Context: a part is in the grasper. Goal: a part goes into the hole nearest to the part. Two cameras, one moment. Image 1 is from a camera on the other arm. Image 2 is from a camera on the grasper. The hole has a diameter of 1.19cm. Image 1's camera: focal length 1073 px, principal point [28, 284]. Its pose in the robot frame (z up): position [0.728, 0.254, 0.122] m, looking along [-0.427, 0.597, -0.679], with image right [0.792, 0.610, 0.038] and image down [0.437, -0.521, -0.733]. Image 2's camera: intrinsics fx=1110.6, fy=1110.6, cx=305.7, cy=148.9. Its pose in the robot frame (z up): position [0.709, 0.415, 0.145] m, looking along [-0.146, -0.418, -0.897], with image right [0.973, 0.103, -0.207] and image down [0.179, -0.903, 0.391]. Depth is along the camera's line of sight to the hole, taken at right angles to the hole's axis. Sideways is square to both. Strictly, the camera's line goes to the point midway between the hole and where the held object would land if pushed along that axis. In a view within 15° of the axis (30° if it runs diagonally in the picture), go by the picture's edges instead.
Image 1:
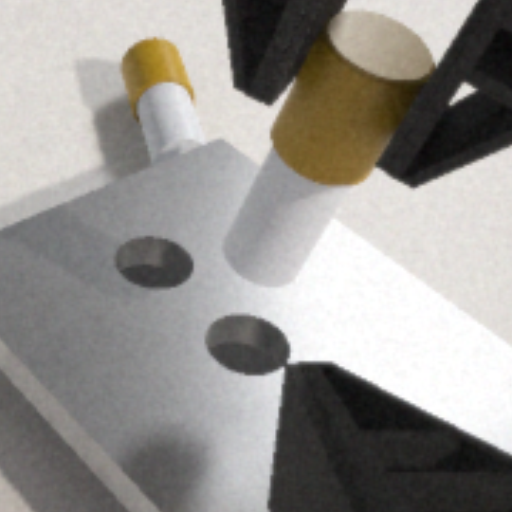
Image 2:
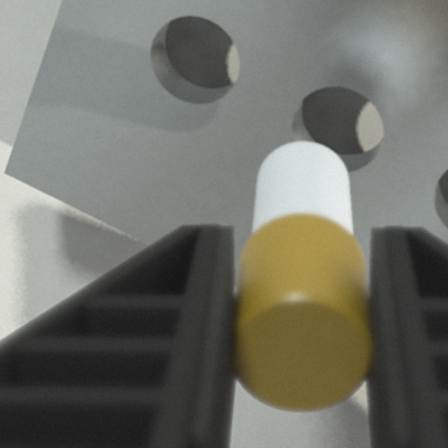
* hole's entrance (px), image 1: [247, 344]
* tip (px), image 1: [261, 255]
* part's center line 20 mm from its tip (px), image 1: [324, 143]
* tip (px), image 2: [303, 183]
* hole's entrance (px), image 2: [337, 130]
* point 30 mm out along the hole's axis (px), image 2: [284, 239]
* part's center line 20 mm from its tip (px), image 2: [302, 272]
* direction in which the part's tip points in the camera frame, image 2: [0.00, -0.41, 0.91]
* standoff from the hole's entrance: 16 mm
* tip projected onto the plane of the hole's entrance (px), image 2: [329, 131]
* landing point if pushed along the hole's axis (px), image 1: [240, 341]
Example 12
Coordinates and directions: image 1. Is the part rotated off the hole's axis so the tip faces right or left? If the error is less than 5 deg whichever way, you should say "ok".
left
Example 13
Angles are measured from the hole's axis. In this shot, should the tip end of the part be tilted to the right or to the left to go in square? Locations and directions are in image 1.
It should be tilted to the right.
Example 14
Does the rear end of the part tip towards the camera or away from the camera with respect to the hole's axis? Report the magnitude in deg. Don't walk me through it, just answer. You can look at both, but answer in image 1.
4 deg towards
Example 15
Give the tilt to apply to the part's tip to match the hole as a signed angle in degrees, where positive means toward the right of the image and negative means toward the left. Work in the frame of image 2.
+11°
